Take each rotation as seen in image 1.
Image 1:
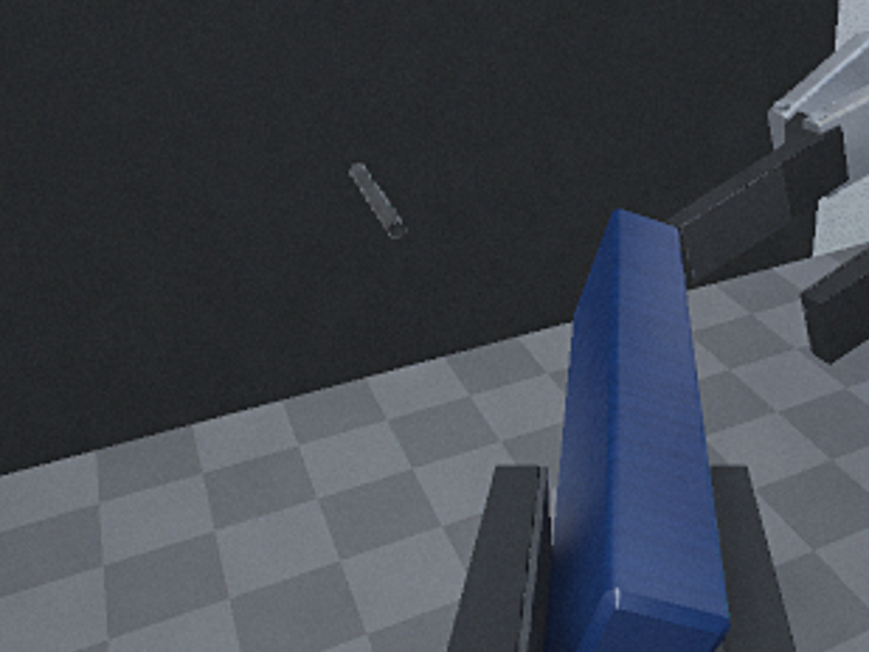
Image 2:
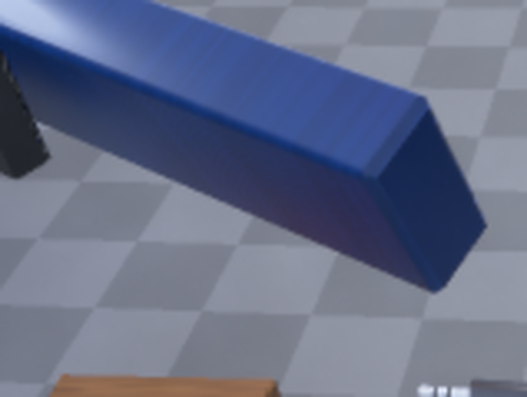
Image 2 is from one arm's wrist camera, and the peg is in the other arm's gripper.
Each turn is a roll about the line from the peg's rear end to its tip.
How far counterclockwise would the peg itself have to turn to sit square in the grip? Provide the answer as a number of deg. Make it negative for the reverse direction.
19.5
